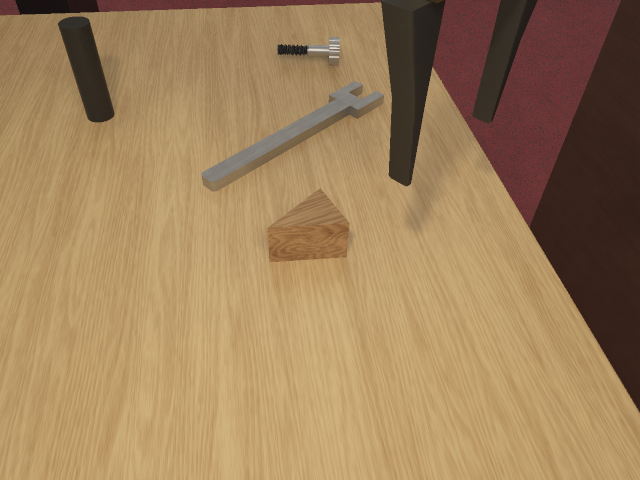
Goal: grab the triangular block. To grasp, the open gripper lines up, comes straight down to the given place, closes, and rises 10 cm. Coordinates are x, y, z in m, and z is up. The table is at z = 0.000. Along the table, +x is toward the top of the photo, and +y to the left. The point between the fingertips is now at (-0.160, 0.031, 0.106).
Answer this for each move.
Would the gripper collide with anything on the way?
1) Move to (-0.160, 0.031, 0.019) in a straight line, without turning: No.
